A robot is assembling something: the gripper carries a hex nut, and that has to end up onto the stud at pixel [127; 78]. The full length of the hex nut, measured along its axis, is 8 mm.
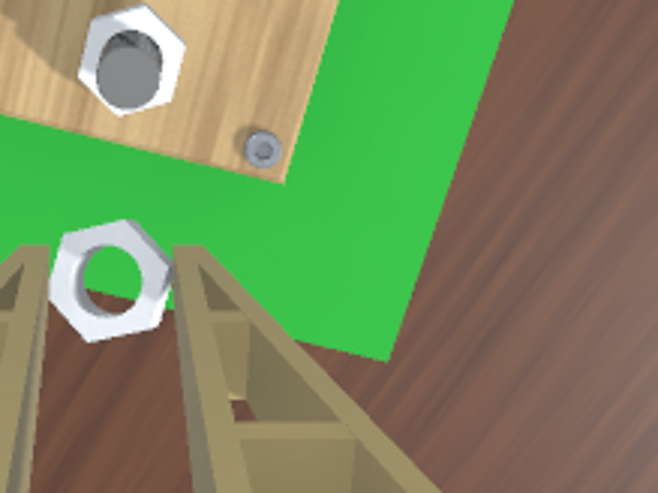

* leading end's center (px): (117, 279)
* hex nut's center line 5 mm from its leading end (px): (111, 280)
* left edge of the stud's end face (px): (95, 78)
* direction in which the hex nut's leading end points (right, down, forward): [0.20, -0.04, 0.98]
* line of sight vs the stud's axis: 8°
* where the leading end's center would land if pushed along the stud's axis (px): (120, 261)
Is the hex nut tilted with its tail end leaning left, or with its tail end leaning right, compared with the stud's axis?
left
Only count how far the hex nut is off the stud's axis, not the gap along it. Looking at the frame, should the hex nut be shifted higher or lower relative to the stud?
Higher
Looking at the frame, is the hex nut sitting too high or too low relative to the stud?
Too low
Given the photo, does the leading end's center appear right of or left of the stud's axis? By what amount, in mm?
left, 1.1 mm
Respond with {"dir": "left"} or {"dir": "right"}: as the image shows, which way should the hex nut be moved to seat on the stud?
{"dir": "right"}
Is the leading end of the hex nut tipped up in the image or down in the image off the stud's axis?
down
